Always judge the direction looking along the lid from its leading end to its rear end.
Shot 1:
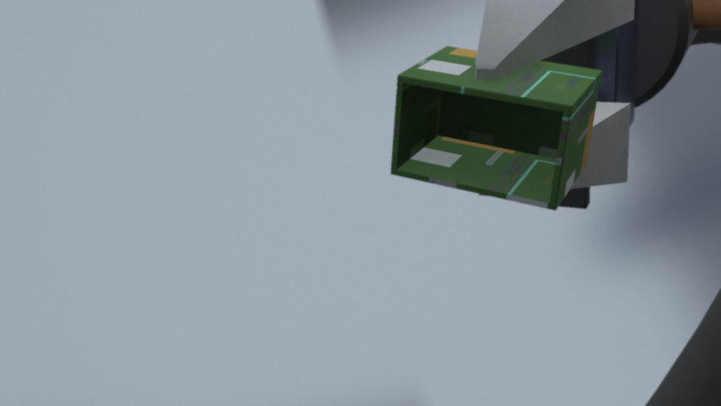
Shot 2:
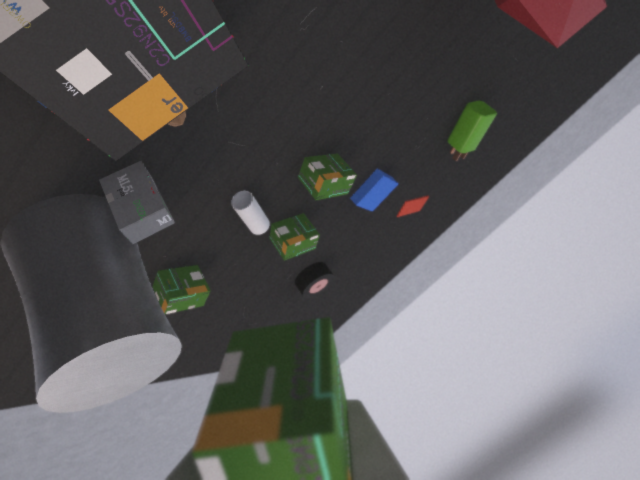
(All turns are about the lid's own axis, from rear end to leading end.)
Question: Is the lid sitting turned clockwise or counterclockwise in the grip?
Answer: Clockwise
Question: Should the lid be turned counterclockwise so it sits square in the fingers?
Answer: Yes
